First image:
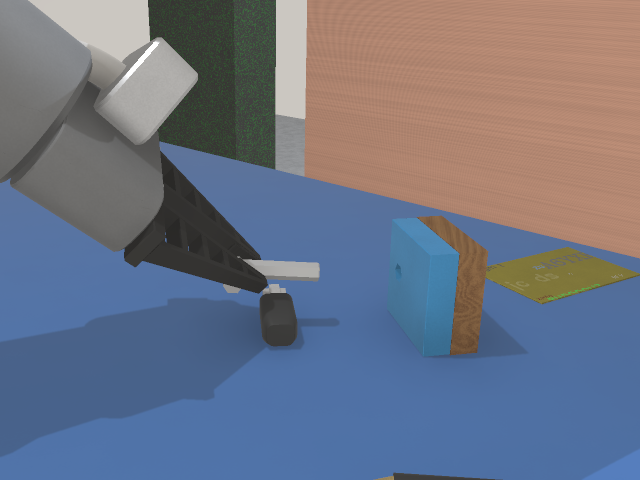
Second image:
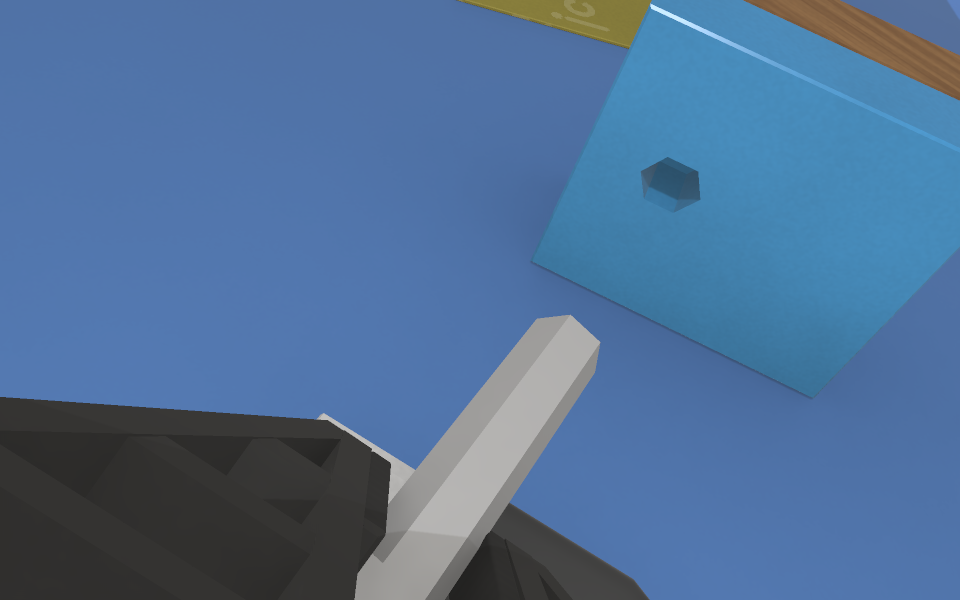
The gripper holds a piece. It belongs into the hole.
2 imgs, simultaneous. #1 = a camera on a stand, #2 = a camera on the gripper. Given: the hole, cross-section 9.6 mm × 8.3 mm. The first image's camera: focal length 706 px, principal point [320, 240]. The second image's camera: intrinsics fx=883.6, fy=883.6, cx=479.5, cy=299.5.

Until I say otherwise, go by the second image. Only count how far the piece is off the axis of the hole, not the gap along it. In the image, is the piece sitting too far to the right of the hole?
No
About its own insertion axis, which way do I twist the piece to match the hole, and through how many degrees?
Counterclockwise, through 14 degrees.
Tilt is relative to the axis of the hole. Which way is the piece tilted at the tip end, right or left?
Right
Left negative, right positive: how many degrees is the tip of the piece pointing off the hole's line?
9°
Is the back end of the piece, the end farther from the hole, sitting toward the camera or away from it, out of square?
Toward the camera
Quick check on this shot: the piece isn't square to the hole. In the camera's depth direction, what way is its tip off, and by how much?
Away from the camera, 4°
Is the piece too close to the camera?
Yes.
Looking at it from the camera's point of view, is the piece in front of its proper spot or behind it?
front
